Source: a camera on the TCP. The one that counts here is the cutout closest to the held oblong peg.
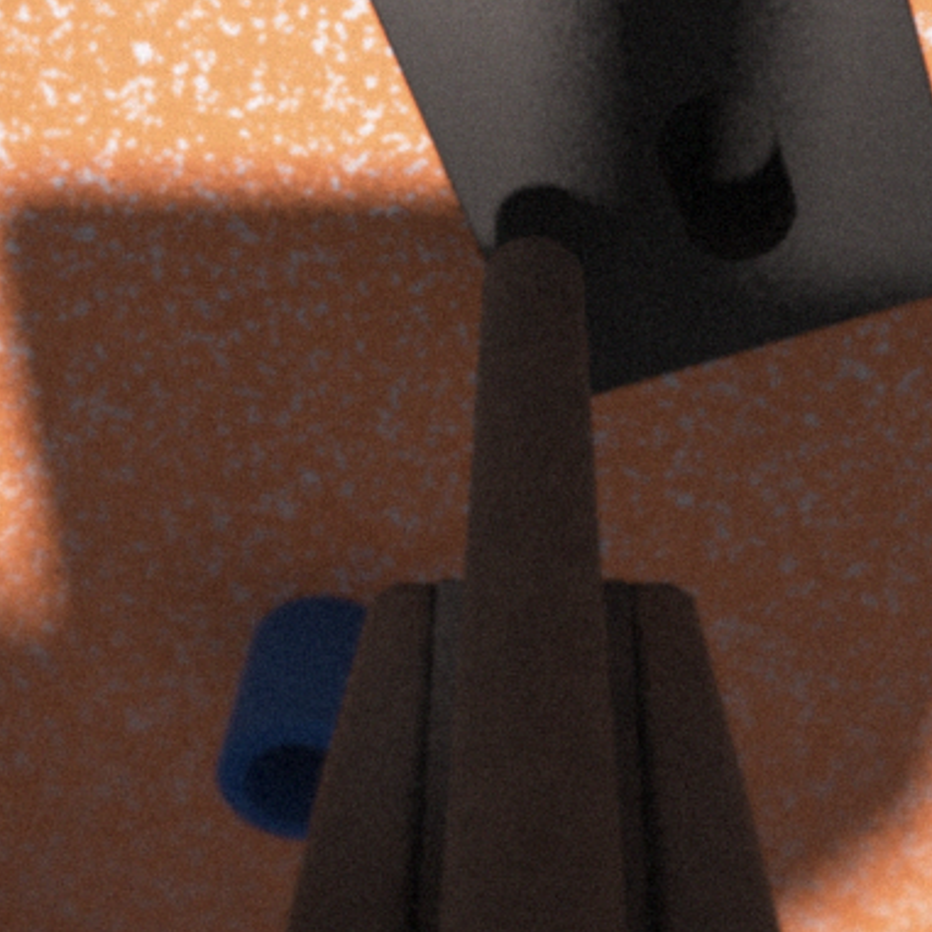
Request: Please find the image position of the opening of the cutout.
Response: [727, 178]
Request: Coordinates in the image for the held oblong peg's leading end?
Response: [532, 309]
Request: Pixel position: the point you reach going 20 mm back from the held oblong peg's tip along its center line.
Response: [532, 493]
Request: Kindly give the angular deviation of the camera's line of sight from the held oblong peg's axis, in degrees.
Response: 32°
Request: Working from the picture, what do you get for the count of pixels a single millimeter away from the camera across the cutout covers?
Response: 12.2
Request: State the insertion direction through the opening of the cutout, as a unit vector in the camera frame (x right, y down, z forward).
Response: [0.02, -0.43, 0.90]
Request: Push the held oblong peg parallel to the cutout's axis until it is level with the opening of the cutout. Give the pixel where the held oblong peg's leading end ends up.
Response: [535, 254]
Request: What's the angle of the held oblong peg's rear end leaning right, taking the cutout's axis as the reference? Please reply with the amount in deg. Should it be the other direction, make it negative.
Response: 1
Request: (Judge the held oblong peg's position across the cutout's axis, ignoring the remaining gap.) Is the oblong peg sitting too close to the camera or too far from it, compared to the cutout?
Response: Too far
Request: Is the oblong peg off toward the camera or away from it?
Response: away
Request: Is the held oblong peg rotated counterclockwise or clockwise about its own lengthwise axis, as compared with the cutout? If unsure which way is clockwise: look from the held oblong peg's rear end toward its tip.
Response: Clockwise
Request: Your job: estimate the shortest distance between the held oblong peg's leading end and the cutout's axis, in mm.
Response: 15.5 mm
